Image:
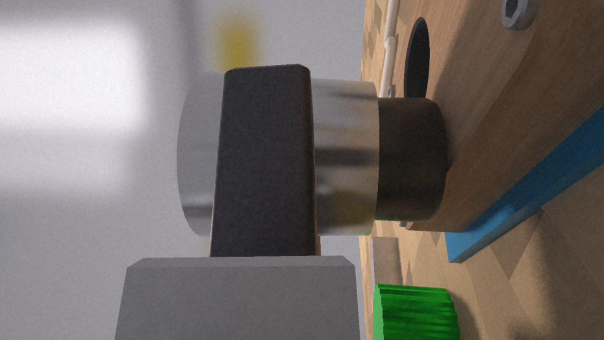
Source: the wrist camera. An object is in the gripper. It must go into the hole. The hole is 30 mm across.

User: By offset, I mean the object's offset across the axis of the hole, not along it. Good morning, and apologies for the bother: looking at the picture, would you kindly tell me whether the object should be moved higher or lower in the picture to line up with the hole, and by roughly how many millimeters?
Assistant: Higher, by 23 mm
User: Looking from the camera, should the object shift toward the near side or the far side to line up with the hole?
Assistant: Far side
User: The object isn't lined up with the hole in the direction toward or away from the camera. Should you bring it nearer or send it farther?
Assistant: Farther
